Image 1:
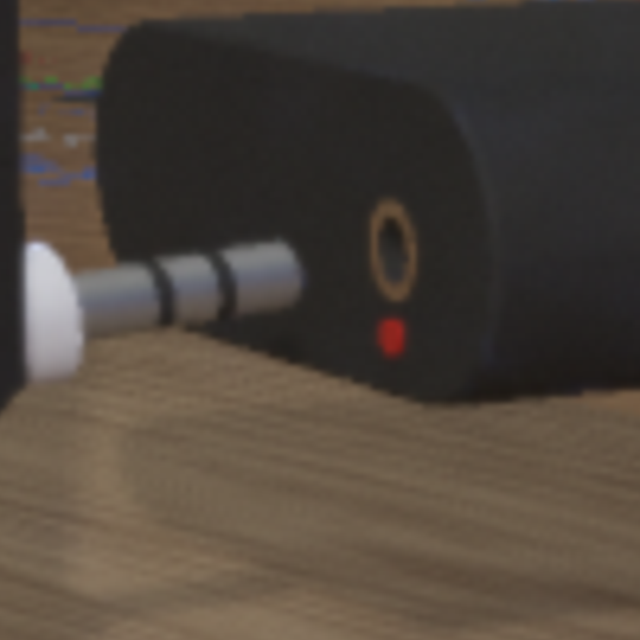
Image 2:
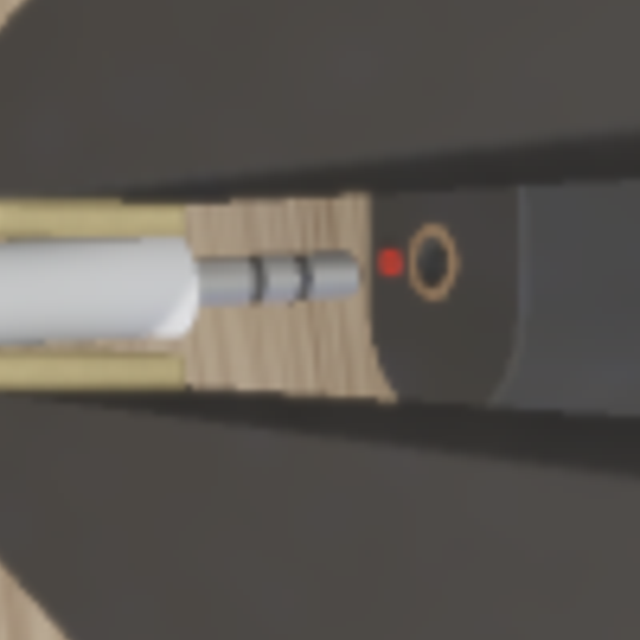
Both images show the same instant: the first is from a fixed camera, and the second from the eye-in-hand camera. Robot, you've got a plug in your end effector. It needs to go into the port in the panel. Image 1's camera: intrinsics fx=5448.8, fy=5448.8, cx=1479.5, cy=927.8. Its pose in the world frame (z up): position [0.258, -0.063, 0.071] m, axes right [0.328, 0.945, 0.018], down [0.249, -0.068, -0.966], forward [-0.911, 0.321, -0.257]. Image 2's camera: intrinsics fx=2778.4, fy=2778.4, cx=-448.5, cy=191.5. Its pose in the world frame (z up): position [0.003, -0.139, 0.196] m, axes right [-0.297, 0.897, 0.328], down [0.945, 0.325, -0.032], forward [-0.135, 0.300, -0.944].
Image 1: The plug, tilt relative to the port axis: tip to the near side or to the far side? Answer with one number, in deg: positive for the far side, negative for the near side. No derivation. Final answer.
+3
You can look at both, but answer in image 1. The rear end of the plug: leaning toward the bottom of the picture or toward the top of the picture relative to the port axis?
down
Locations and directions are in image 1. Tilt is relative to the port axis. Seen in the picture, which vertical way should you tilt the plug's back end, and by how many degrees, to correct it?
Up, 5°
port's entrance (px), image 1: [393, 250]
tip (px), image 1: [292, 272]
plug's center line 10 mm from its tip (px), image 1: [119, 301]
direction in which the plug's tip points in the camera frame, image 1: [0.76, -0.22, 0.61]
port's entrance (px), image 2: [432, 262]
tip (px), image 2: [352, 273]
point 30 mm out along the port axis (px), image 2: [60, 258]
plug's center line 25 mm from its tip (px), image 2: [26, 292]
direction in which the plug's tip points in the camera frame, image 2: [0.96, -0.04, 0.26]
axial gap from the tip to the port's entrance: 0.006 m
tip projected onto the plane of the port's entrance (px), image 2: [427, 274]
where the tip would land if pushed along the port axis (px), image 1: [400, 264]
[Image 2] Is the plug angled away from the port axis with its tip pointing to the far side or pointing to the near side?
near side
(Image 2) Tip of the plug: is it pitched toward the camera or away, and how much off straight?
Toward, 4°
